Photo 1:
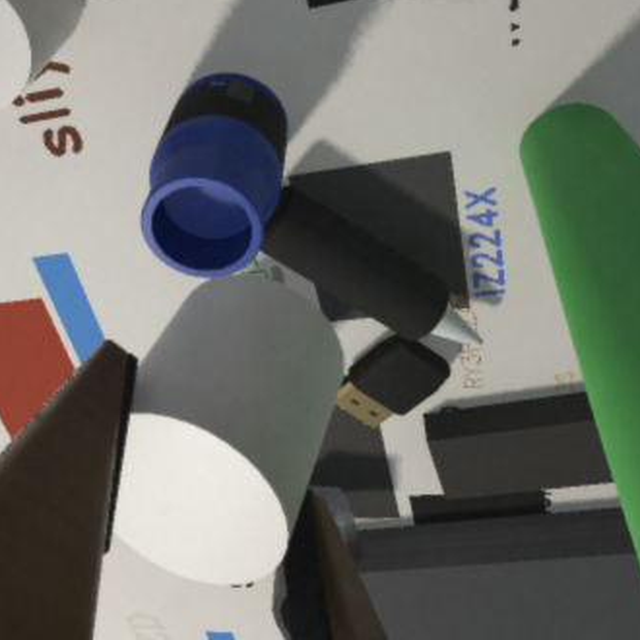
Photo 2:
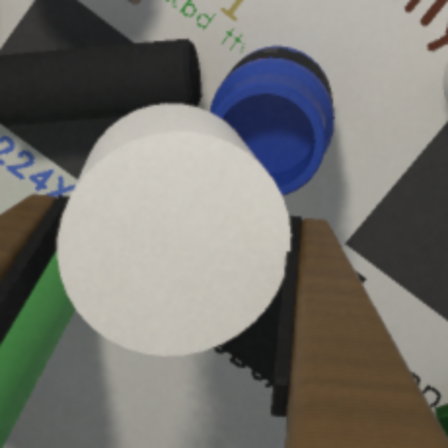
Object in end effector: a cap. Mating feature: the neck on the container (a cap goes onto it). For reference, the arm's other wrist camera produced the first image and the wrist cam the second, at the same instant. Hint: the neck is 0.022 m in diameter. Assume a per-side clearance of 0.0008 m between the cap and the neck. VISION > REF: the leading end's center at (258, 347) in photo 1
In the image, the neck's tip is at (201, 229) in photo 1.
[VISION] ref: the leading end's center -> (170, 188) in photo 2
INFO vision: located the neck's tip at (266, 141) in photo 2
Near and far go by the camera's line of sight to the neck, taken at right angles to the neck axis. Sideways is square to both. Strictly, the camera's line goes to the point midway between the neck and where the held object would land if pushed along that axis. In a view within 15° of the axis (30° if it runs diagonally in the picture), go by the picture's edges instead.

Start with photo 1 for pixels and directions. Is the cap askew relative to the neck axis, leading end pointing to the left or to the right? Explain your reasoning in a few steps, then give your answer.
Leading end at (258, 347)
30 mm back along its center line: (179, 502)
If it were straight, that would be at (235, 526)
The difference has a component of 59.1 px to the left
At about 8.42 px/mm, that's 59.1 / 8.42 = 7.0 mm
Its rear end leans asin(7.0 / 30) = 13° that way, so its leading end points to the right
So: right

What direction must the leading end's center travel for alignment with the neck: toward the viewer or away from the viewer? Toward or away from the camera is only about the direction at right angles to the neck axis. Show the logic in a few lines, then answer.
Photo 1: leading end at (258, 347), neck at (201, 229)
Photo 2: leading end at (170, 188), neck at (266, 141)
Let g be the gap along the axis, d the offset away from photo 1's camera, and s the offset to the right in photo 1
s ≈ 12.9 mm
In photo 1 it looks 15.1 mm out along the axis: 0.59 g + 0.81 d - 0.07 s = 15.1
In photo 2 it looks 11.0 mm out along the axis: 0.26 g - 0.69 d + 0.68 s = 11.0
Solving: g = 20.8 mm, d = 4.6 mm
So: toward

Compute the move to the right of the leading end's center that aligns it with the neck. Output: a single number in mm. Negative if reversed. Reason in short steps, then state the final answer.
Leading end at (258, 347), neck at (201, 229)
Gap along the axis ≈ 21.0 mm
Pushed straight on, it lands at (269, 264)
Its miss has a component of 73.3 px to the right
Scale that way ≈ 5.67 px/mm
Offset = 73.3 / 5.67 = 12.9 mm
So: -12.9

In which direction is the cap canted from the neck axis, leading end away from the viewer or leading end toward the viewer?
away
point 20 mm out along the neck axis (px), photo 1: (180, 304)
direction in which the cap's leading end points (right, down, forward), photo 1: [0.37, -0.42, 0.83]
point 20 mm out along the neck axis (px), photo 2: (257, 173)
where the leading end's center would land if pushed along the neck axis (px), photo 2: (193, 153)

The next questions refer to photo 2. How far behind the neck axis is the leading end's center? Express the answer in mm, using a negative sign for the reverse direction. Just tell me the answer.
7.8
